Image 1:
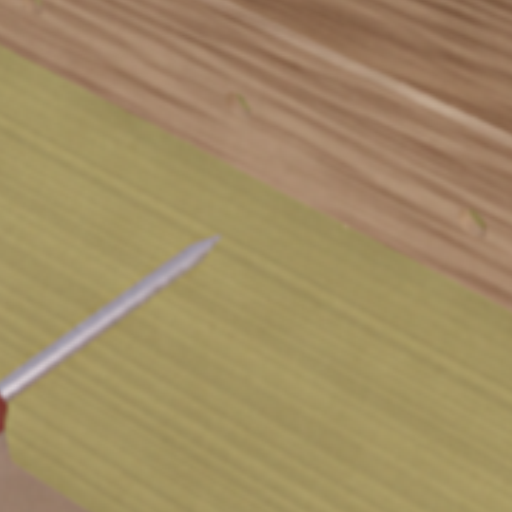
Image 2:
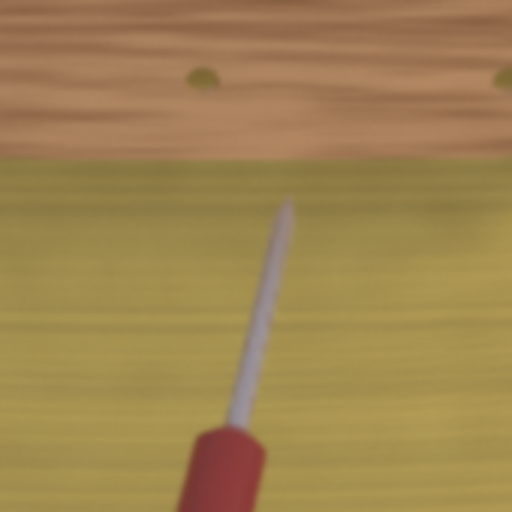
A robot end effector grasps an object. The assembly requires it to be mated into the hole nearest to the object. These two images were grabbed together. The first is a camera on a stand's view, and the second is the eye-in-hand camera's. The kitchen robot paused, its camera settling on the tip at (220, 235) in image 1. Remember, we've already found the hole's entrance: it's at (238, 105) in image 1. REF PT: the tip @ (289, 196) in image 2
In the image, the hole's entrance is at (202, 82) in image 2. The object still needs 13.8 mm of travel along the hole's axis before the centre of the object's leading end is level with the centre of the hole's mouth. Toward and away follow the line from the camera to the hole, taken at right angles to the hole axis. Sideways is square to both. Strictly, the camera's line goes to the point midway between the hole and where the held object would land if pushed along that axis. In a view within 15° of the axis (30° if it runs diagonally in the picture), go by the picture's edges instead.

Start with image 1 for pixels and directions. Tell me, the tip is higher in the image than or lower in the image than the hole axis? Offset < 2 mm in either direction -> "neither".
Lower
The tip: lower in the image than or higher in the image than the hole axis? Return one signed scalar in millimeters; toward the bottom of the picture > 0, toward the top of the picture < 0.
11
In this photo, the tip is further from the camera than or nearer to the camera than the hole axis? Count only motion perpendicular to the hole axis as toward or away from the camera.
Nearer
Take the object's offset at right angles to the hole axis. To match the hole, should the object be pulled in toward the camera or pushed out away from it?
Pushed out
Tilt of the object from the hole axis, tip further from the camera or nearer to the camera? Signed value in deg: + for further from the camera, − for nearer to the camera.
-18
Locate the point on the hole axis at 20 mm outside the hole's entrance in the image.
(122, 195)
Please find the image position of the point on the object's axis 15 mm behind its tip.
(116, 311)
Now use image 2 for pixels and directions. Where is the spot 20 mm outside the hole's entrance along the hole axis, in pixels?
(211, 185)
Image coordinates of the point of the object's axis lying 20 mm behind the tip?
(256, 342)
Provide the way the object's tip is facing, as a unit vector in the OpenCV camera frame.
[0.25, -0.63, 0.74]
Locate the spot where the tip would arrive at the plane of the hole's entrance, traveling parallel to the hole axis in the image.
(278, 126)
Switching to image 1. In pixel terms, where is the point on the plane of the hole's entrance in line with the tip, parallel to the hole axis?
(298, 172)
